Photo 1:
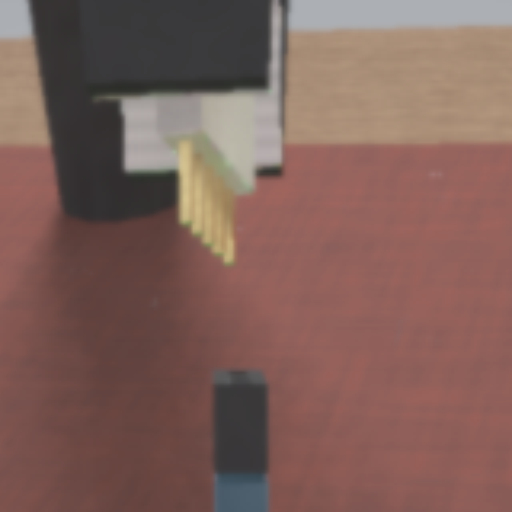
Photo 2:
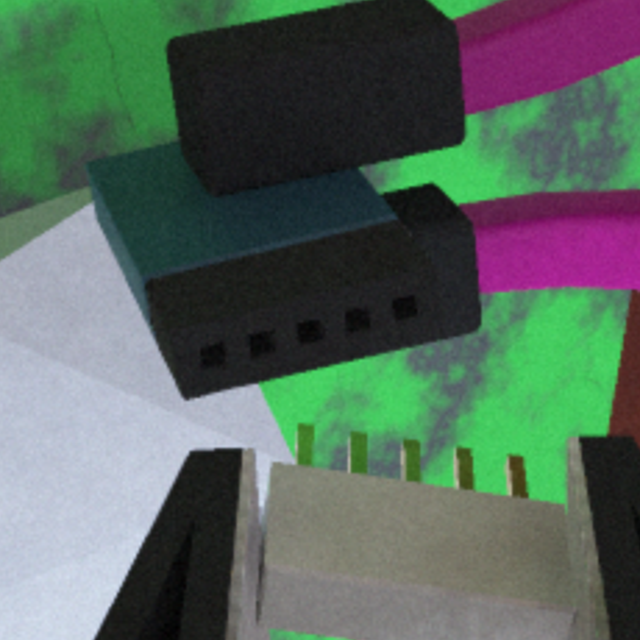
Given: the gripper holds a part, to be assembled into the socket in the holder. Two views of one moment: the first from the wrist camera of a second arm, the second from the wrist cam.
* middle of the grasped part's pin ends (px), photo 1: (209, 244)
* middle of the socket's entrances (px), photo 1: (239, 376)
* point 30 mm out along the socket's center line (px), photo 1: (237, 76)
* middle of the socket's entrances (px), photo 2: (310, 332)
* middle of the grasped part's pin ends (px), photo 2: (410, 446)
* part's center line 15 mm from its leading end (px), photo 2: (414, 572)
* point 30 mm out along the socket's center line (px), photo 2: (441, 540)
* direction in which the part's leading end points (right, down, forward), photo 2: [-0.02, -0.52, 0.85]
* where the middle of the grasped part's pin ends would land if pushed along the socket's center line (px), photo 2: (354, 360)
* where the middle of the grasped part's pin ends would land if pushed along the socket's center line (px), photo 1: (211, 378)
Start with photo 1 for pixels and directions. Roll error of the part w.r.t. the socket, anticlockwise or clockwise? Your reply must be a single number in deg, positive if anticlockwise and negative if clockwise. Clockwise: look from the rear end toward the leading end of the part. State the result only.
-17
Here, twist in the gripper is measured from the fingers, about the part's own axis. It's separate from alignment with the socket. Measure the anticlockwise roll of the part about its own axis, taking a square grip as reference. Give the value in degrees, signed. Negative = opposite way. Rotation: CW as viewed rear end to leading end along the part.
-12
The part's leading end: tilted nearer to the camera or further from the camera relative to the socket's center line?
nearer
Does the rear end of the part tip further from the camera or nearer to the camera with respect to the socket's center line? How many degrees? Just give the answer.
16° further
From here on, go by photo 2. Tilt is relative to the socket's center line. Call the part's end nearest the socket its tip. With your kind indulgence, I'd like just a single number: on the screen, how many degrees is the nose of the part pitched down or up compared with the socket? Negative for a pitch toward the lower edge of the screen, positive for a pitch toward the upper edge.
+2°
